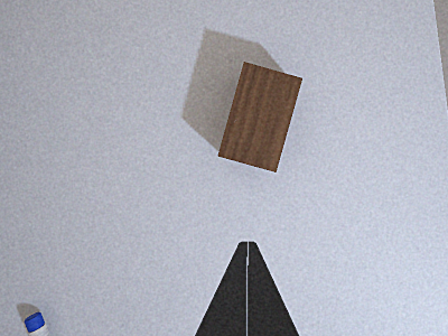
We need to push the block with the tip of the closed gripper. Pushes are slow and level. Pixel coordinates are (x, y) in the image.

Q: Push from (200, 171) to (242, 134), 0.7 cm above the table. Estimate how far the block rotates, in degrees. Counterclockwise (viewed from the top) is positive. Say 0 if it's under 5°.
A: 0
